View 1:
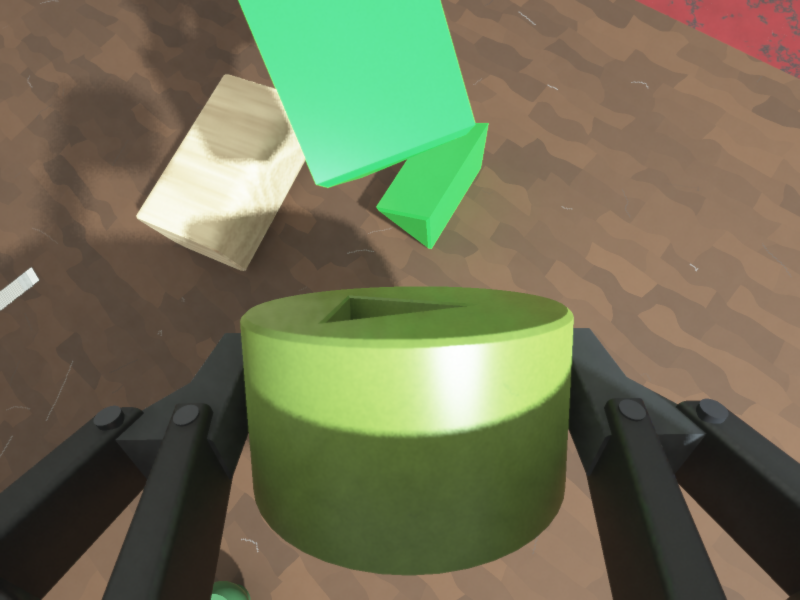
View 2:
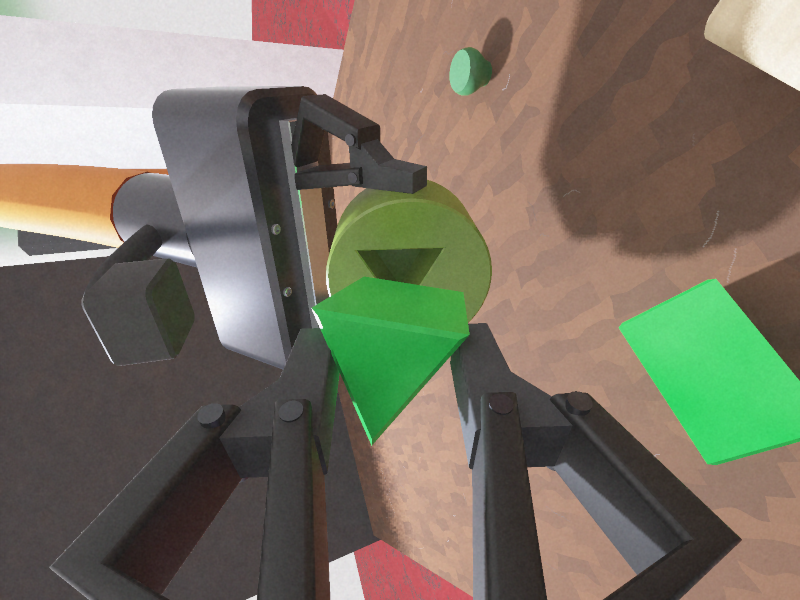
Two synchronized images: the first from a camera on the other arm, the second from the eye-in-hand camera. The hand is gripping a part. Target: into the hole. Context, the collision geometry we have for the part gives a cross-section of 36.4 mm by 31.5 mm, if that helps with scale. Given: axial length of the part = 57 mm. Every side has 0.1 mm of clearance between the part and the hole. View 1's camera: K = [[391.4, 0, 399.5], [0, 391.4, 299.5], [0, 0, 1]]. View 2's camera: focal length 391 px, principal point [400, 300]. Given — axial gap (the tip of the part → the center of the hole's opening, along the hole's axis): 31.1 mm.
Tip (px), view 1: [385, 166]
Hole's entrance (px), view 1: [384, 305]
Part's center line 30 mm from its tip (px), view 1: [331, 18]
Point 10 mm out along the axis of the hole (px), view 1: [383, 262]
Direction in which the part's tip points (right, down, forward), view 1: [0.35, 0.89, 0.29]
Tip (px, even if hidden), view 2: [409, 311]
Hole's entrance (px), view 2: [400, 272]
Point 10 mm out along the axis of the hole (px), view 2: [401, 283]
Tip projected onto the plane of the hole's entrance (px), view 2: [404, 273]
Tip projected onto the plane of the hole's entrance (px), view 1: [388, 304]
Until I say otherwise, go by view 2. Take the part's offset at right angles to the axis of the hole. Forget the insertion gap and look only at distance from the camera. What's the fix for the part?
Move it toward the camera.
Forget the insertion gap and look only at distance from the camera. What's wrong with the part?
Too far from the camera.
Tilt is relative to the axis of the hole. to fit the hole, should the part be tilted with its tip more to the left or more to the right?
left
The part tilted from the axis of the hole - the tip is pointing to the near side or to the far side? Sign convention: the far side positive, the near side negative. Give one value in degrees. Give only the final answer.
20
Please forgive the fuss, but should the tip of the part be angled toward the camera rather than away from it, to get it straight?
Yes
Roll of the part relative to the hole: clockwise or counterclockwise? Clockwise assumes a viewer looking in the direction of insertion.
Clockwise
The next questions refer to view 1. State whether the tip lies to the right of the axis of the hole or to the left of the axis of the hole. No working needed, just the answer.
Right
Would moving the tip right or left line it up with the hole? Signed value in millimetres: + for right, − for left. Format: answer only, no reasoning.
-0.8
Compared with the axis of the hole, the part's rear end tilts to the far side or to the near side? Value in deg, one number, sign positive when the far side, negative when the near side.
-9
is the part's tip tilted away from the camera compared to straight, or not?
yes
